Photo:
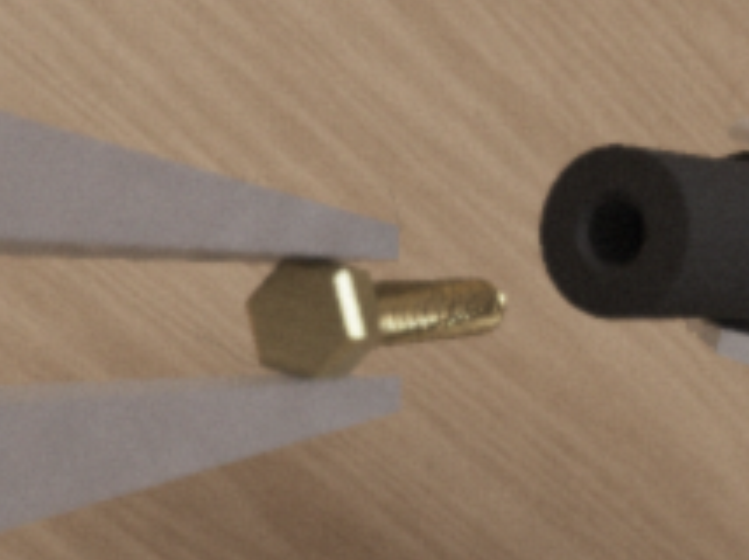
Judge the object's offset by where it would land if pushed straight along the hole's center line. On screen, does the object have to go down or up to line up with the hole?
Up

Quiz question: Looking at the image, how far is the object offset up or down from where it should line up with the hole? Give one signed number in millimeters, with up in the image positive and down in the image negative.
-8.0 mm

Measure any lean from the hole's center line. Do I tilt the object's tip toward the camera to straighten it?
Yes.

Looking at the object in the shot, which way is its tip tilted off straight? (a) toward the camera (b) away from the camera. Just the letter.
b

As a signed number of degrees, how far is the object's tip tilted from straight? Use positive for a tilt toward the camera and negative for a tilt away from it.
-17°

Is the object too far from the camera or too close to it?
Too far from the camera, by 14.0 mm.

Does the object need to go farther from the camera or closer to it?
Closer to the camera, by 14.0 mm.

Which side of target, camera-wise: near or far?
Far.
